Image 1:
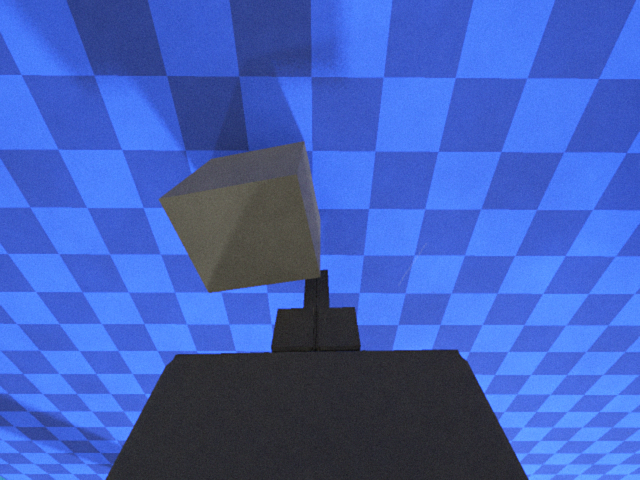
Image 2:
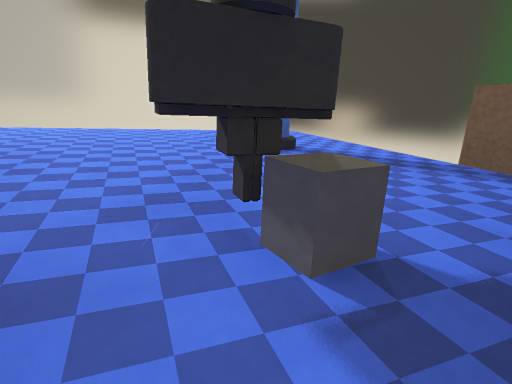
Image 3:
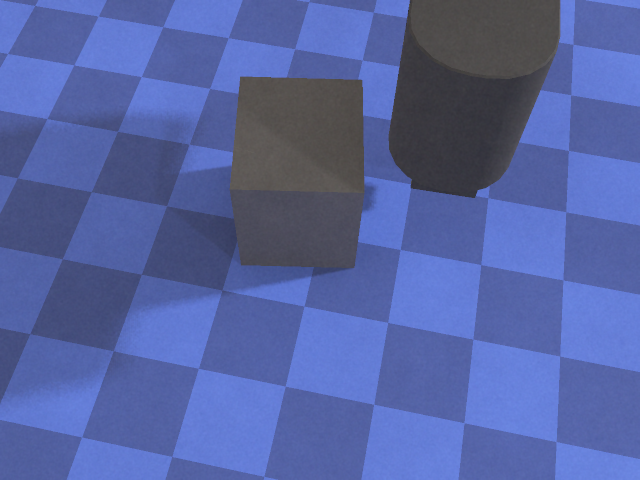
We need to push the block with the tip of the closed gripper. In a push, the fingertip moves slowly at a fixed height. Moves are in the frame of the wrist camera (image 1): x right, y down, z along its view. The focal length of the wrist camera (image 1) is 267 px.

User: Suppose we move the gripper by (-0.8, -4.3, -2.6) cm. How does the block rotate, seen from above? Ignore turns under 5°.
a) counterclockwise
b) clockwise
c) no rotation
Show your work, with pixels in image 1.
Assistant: The push goes from (317, 281) to (298, 195).
In image 1, it goes mostly up.
The center of mass is at (260, 211). Projected to the push's height, it's at (262, 205).
The push's line passes right of the center of mass.
Pushing up, right of the center of mass, turns it counterclockwise.
Answer: a

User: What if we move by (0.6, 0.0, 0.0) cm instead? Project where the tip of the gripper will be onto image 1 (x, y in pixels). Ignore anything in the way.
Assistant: (329, 281)

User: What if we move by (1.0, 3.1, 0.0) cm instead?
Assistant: (336, 338)

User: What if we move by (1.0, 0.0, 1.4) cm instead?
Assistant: (334, 277)
